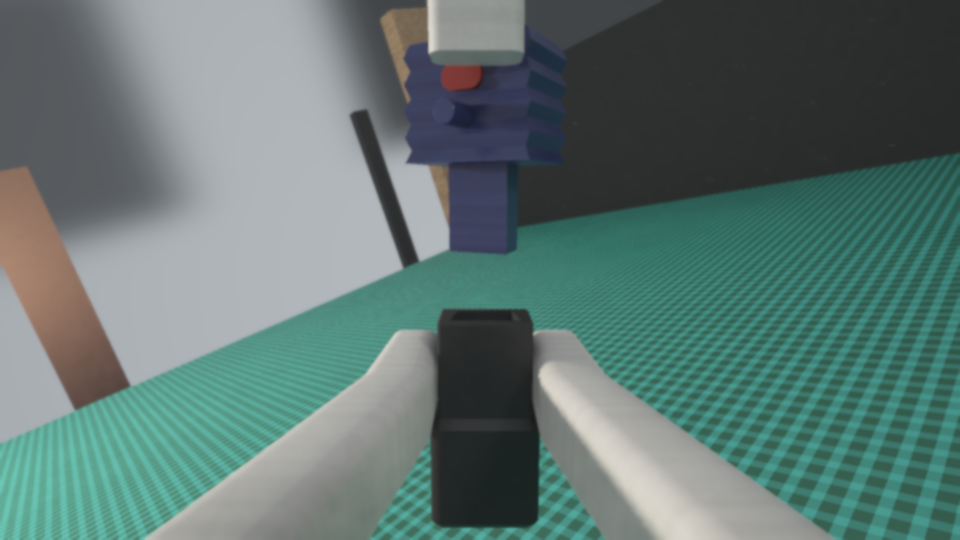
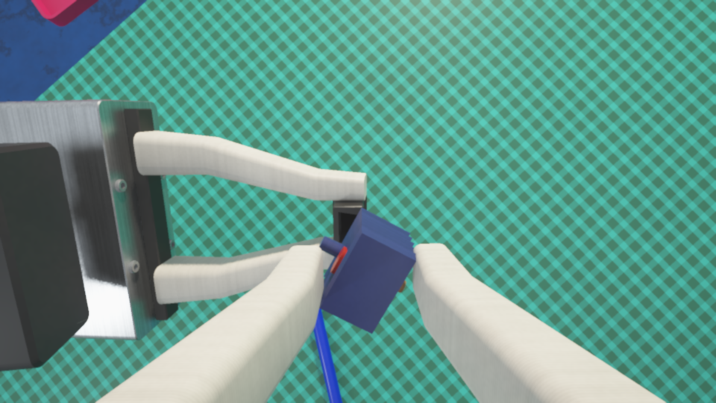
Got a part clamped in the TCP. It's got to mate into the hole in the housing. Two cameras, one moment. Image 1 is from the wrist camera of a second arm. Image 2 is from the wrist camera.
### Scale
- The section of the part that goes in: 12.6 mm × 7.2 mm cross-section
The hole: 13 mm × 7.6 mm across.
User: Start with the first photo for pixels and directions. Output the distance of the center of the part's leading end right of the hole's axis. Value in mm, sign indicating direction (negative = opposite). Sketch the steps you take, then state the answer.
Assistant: Tip at (486, 251), hole at (484, 315)
Gap along the axis ≈ 11.4 mm
Pushed straight in, it lands at (485, 307)
Its miss has a component of 1.0 px right
Scale that way ≈ 5.16 px/mm
Offset = 1.0 / 5.16 = 0.2 mm
=> 0.2
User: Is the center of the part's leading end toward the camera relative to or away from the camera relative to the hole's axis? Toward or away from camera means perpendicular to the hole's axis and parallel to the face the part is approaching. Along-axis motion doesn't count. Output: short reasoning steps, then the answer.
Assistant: The first photo: tip at (486, 251), hole at (484, 315)
The second photo: tip at (365, 237), hole at (348, 228)
Let g be the gap along the axis, d the offset away from the first photo's camera, and s the offset to the right in the first photo
s ≈ 0.2 mm
In the first photo it looks 12.6 mm out along the axis: 0.97 g + 0.23 d = 12.6
In the second photo it looks 6.6 mm across the axis (right is positive): 0.99 d + 0.12 s = 6.6
Solving: g = 11.4 mm, d = 6.6 mm
=> away
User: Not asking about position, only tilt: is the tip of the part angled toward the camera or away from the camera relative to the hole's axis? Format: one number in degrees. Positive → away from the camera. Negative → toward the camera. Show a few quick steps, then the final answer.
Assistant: Tip at (486, 251)
30 mm back along its center line: (486, 93)
If it were straight, that would be at (486, 93)
The difference has a component of 0.0 px toward the camera
At about 1.02 px/mm, that's 0.0 / 1.02 = 0.0 mm
Its rear end leans asin(0.0 / 30) = 0° that way
=> 0
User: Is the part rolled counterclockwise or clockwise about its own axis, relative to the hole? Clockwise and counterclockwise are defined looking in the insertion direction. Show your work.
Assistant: Across its tip, its midline runs from (460, 249) to (512, 252)
Matched to the hole, that would run from (456, 251) to (515, 251)
So it's rolled about 29° clockwise
=> clockwise
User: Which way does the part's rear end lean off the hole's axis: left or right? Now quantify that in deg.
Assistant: 0°
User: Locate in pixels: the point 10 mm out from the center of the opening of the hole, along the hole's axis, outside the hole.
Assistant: (485, 262)
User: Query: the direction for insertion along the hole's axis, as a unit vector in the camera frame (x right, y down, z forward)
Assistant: [0.00, 0.99, 0.15]
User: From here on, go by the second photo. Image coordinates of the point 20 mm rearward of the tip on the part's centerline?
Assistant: (366, 258)
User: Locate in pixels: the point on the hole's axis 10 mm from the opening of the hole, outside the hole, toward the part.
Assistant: (347, 236)
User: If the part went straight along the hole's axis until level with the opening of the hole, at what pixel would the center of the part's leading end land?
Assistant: (365, 228)
